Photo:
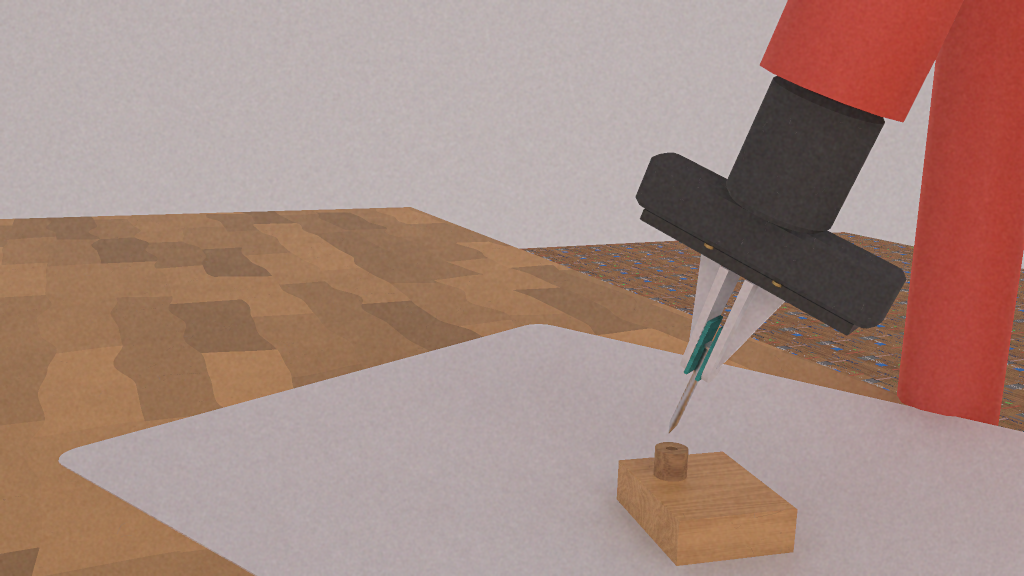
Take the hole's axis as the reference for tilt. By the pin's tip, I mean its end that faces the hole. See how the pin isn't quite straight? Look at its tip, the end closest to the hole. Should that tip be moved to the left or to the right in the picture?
Right
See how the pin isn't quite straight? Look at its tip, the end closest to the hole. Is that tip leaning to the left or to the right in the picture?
Left
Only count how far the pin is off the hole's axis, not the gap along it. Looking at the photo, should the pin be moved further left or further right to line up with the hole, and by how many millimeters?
Further right, 2 mm
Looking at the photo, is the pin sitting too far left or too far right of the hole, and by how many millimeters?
Too far left, 2 mm
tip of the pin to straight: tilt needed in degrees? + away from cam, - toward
-11°
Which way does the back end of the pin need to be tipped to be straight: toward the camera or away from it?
The back end needs to be tipped away from the camera.
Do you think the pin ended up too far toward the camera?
No
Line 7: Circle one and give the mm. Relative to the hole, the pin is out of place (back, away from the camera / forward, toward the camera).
Back, away from the camera, 19 mm
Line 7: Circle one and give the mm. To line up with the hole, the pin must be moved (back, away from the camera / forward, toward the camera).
Forward, toward the camera, 19 mm
